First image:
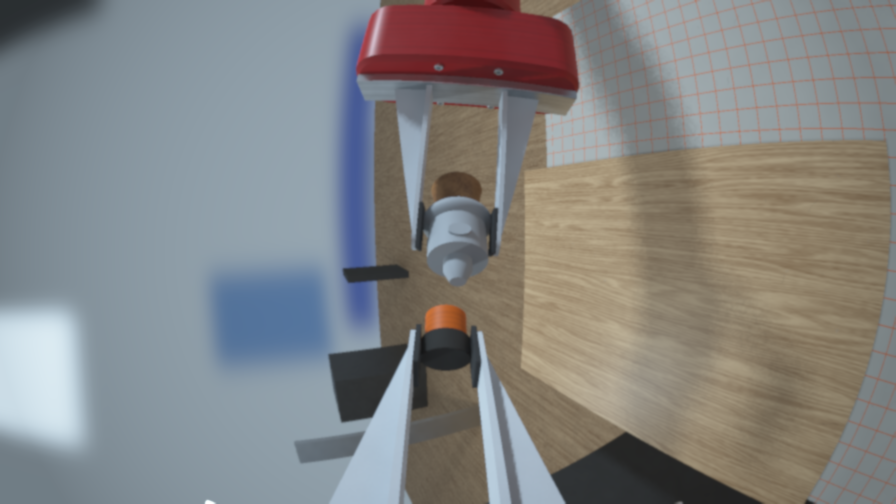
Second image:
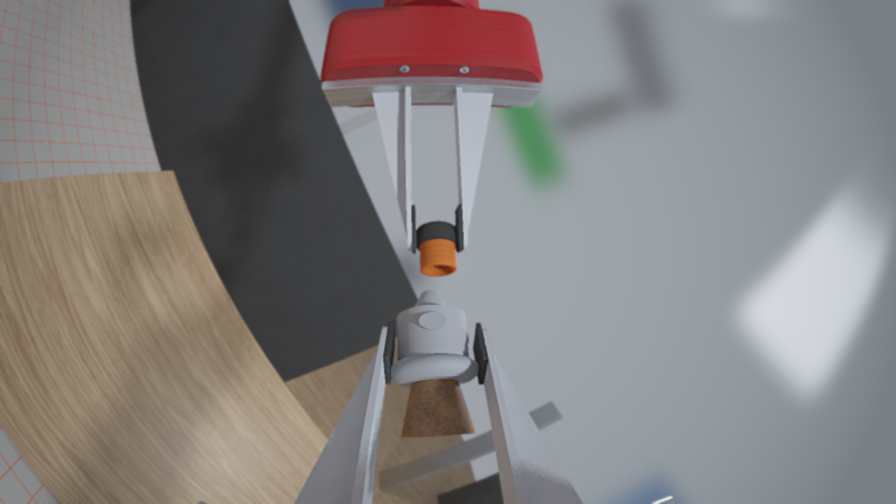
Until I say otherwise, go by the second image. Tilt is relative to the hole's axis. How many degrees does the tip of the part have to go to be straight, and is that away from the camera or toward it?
8°, toward the camera
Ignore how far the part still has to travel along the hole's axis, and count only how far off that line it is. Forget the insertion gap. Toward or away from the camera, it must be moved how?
Away from the camera
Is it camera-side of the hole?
Yes.
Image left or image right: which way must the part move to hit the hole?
Image right
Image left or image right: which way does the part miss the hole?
Image left
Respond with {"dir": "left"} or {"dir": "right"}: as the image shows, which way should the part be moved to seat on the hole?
{"dir": "right"}
